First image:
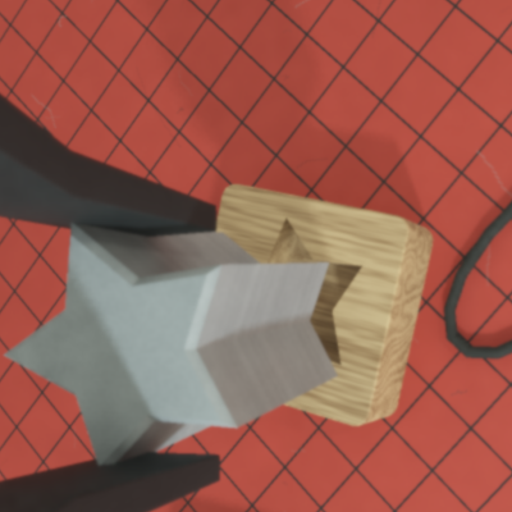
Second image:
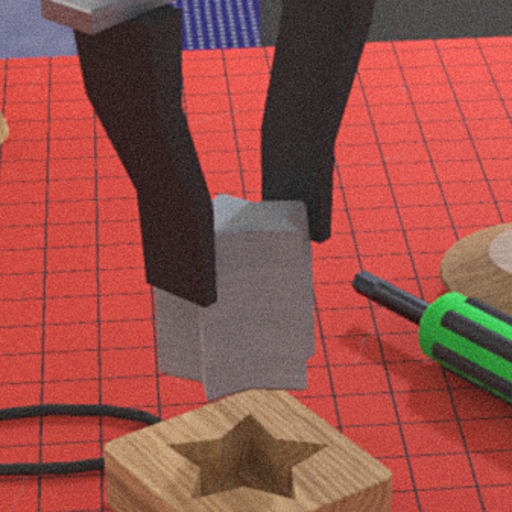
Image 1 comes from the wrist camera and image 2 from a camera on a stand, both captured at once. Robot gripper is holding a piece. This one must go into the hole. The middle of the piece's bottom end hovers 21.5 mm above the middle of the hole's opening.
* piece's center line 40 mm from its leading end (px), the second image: (237, 234)
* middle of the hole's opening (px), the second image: (246, 459)
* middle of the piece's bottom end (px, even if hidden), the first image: (262, 322)
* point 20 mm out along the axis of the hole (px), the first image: (243, 296)
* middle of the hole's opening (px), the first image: (291, 300)

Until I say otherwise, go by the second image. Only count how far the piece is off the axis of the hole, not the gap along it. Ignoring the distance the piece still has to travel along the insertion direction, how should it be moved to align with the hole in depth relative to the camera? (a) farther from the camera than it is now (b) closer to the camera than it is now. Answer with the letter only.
b

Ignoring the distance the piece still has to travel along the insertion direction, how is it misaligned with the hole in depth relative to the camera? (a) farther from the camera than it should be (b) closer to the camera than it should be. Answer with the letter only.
a
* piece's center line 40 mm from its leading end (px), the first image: (145, 346)
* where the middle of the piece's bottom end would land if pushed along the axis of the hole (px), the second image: (245, 441)

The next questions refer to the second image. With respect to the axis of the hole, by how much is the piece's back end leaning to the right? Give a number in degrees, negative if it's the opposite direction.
-1
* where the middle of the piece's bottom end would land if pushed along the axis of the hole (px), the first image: (312, 323)
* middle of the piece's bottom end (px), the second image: (243, 375)
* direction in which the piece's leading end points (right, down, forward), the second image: [0.03, 0.95, 0.32]

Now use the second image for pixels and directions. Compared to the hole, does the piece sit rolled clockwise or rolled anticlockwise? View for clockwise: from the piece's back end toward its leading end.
anticlockwise

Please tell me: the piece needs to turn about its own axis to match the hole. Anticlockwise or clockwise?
clockwise
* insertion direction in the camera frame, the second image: [0.00, 0.87, 0.49]

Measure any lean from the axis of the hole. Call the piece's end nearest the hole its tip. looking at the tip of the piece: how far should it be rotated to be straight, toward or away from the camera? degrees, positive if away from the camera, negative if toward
+11°

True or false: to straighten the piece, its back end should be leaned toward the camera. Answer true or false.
true
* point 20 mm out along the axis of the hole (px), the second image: (244, 397)

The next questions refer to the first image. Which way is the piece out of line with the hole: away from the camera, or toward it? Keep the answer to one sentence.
It is out of line toward the camera.

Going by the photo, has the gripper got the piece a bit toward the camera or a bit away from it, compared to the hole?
A bit toward the camera, 7 mm.
